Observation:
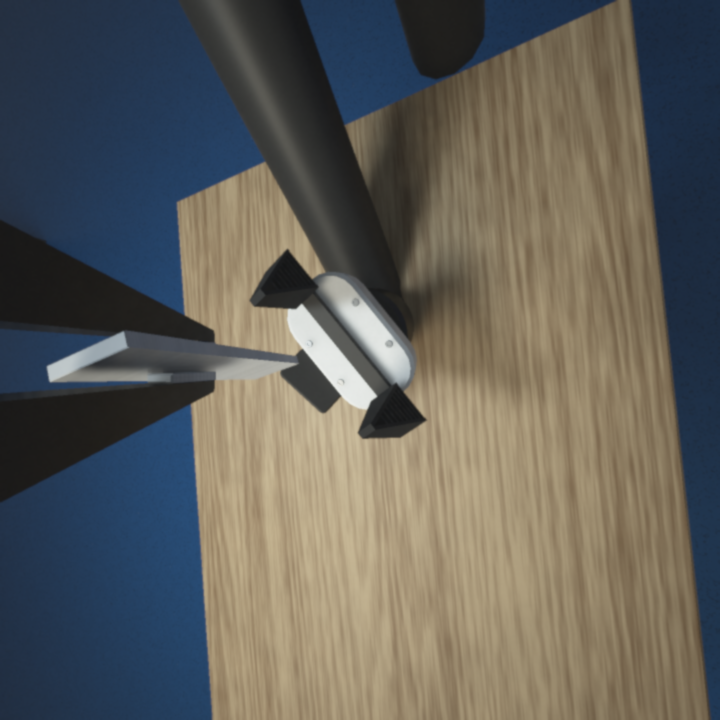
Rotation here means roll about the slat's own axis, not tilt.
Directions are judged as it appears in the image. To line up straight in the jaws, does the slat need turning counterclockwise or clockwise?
clockwise
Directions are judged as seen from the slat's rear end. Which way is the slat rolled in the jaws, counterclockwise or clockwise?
counterclockwise
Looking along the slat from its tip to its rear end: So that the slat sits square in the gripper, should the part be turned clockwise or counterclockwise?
counterclockwise
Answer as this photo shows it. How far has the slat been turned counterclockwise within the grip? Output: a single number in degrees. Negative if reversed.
19
